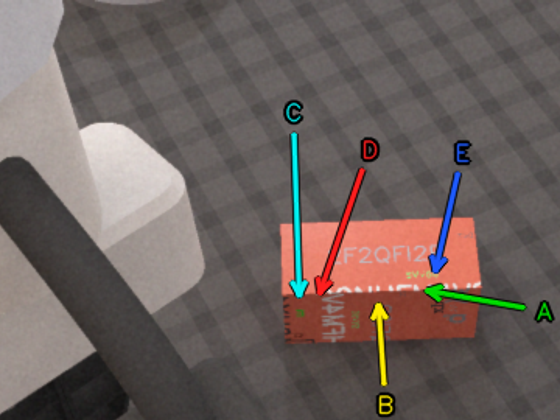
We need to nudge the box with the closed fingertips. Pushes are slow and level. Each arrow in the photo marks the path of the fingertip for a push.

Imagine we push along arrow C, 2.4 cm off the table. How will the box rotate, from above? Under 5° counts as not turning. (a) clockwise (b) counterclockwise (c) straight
b

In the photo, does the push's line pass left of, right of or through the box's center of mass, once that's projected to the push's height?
Left of it

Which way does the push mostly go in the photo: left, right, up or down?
down

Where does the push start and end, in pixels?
From (294, 134) to (299, 295)
